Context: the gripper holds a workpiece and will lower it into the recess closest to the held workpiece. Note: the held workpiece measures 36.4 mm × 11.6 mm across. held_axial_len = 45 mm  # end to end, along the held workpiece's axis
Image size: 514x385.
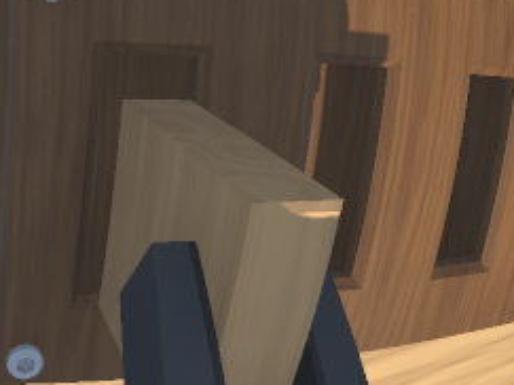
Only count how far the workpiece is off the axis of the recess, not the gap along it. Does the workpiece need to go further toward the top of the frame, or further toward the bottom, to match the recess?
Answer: Further toward the top
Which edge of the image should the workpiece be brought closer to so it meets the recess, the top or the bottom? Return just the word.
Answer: top
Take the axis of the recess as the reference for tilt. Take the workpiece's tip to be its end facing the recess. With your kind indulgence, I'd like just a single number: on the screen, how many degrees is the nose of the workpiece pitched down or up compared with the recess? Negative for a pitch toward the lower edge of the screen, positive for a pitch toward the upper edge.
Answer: +3°
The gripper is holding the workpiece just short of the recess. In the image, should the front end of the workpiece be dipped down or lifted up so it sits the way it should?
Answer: down
